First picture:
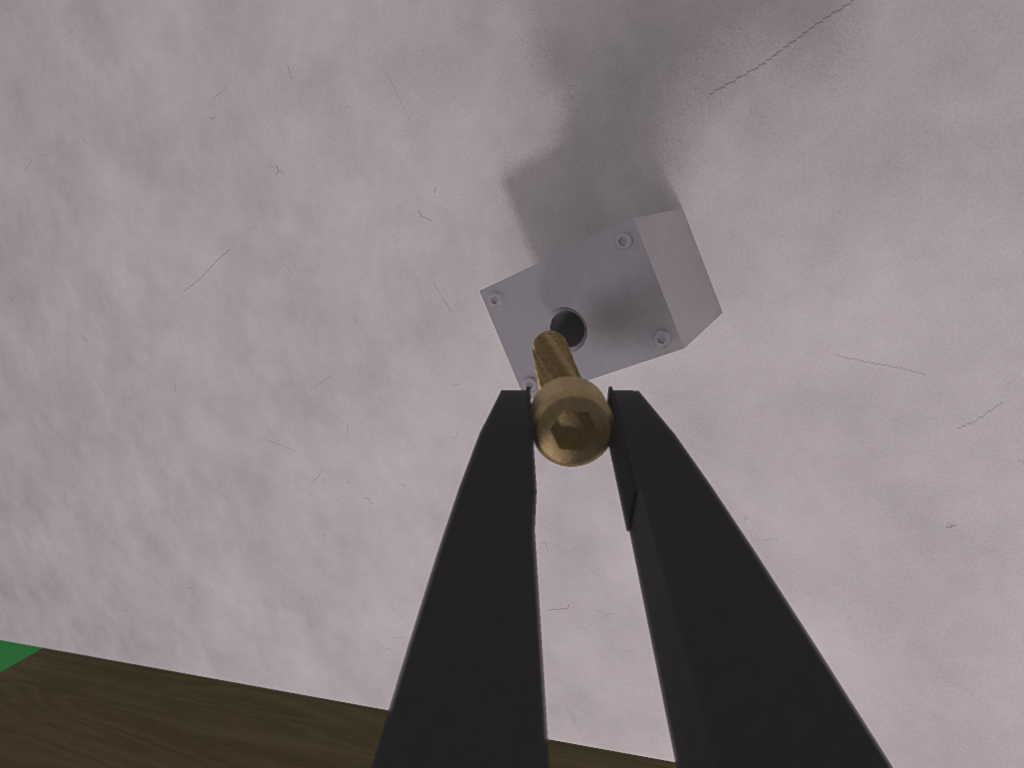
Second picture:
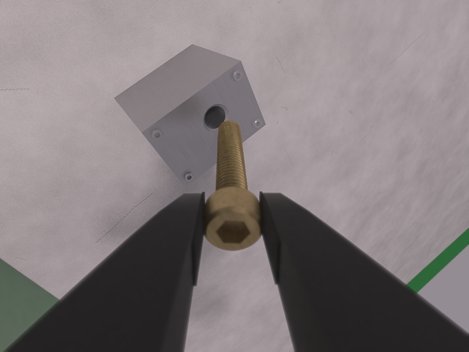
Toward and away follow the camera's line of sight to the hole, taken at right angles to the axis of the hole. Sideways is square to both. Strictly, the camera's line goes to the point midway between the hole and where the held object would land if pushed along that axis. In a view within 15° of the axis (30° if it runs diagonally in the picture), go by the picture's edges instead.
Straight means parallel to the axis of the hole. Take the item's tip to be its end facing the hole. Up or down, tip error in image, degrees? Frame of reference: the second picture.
Up 19°
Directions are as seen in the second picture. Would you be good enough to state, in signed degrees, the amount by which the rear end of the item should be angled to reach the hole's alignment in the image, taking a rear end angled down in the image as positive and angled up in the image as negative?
-19°
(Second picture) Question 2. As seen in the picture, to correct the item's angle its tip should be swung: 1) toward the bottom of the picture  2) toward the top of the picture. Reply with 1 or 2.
1
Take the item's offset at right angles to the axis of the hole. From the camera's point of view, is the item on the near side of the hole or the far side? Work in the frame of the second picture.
The near side.
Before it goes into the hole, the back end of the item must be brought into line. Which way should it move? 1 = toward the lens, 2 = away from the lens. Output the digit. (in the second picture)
2
